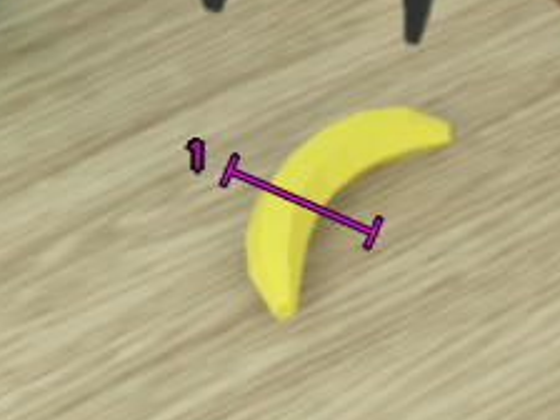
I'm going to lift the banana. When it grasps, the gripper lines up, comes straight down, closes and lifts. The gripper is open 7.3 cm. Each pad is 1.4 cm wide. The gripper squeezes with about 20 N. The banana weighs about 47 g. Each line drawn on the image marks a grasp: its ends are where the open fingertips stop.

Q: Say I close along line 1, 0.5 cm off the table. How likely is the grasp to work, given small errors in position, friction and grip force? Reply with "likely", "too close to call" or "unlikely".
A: likely
